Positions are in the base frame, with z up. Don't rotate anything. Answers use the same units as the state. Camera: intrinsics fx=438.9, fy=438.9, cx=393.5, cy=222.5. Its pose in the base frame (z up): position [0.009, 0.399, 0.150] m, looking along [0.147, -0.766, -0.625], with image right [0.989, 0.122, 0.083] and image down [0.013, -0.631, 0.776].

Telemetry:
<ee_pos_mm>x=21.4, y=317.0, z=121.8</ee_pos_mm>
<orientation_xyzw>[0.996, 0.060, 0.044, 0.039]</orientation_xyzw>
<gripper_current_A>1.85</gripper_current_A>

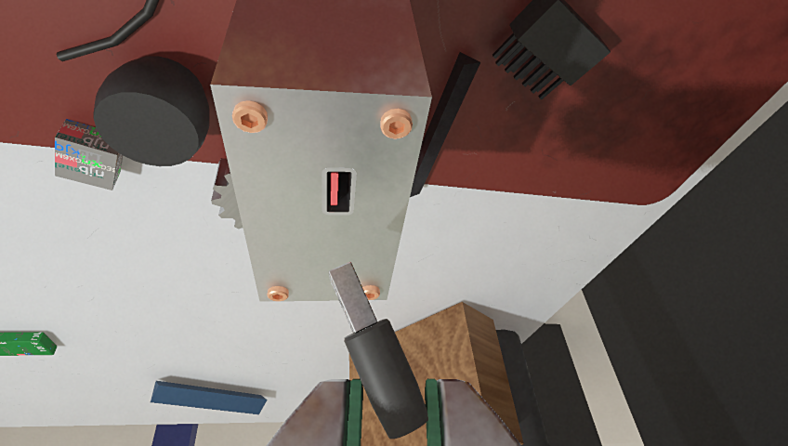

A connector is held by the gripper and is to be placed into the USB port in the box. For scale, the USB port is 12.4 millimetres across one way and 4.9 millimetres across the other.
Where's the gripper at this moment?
x=21.4, y=317.0, z=121.8
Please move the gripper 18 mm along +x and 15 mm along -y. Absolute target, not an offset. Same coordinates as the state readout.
x=39.4, y=302.0, z=121.8
